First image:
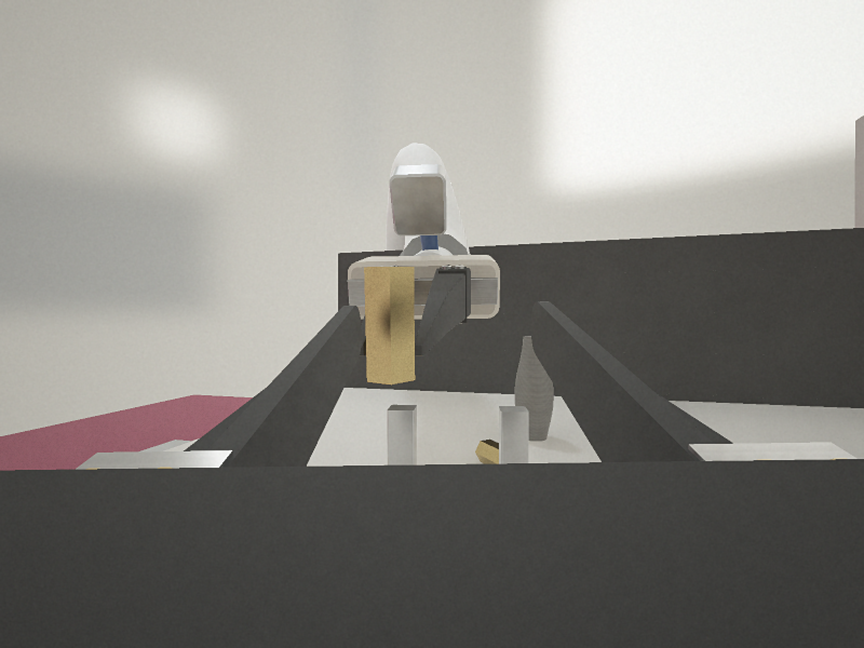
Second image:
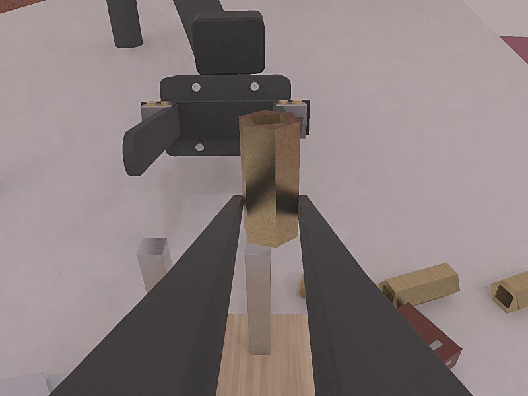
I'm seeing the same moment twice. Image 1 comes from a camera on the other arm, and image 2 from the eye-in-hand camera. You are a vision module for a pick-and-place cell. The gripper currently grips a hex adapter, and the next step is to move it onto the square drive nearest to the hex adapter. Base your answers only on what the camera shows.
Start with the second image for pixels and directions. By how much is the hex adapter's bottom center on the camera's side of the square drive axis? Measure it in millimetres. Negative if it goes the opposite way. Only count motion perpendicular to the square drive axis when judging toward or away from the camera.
4

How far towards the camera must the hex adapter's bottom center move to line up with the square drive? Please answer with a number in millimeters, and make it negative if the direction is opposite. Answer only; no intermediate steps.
-4

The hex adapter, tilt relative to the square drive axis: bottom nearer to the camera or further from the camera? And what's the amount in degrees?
nearer, 7 degrees

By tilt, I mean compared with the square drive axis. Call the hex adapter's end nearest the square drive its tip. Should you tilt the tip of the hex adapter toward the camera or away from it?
away

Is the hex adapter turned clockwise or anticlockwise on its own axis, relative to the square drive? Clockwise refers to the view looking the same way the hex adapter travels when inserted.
anticlockwise

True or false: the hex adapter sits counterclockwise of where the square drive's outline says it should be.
True.
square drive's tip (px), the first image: (402, 407)
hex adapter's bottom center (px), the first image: (390, 377)
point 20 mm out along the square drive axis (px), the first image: (402, 351)
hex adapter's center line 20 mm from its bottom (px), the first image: (389, 324)
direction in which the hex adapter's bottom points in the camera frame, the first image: [0.00, 0.99, 0.13]
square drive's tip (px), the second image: (257, 246)
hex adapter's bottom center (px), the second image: (270, 232)
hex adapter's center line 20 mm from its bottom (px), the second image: (269, 180)
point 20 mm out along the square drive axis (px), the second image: (256, 202)
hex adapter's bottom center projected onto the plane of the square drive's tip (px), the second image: (270, 253)
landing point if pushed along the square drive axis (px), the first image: (390, 405)
